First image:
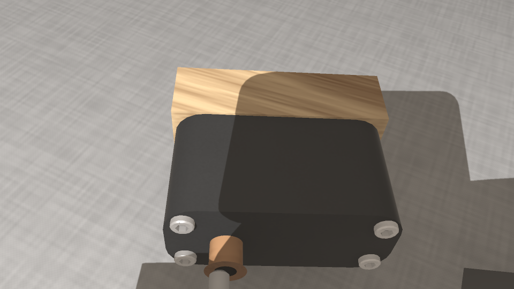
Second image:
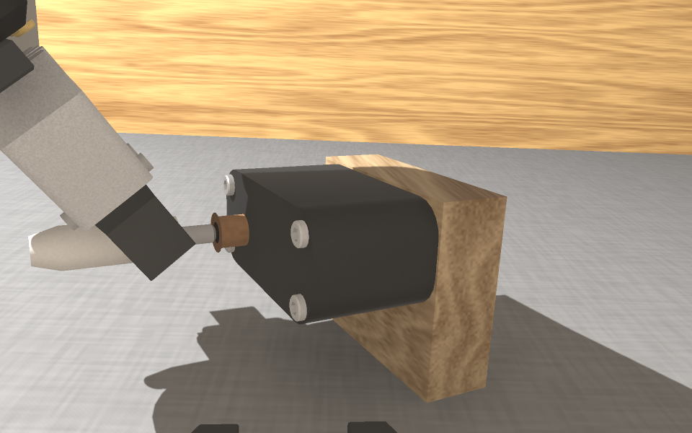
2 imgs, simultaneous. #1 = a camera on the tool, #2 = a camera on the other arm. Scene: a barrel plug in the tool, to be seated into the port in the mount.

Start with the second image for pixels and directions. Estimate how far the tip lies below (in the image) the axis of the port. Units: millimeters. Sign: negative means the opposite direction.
0.1
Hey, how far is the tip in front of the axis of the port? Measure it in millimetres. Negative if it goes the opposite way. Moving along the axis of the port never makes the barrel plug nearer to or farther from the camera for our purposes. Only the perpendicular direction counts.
-1.7
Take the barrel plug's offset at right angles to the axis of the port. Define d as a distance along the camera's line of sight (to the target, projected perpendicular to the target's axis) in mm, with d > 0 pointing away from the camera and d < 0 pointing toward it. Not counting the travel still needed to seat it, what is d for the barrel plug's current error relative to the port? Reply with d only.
1.7
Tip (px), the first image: x=219, y=272
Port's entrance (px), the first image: x=225, y=271
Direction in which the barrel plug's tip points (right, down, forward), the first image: [-0.01, -0.75, 0.66]
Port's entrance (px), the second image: x=216, y=232
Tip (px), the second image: x=214, y=233
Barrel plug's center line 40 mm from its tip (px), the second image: x=65, y=247
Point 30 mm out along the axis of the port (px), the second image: x=106, y=243
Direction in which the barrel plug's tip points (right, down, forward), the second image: [0.89, -0.08, 0.46]
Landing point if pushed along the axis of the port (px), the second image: x=214, y=233
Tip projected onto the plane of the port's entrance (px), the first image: x=219, y=272
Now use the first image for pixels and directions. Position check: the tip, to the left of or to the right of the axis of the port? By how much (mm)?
Left, 1.6 mm
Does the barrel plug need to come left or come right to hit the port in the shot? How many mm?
Right, 1.6 mm
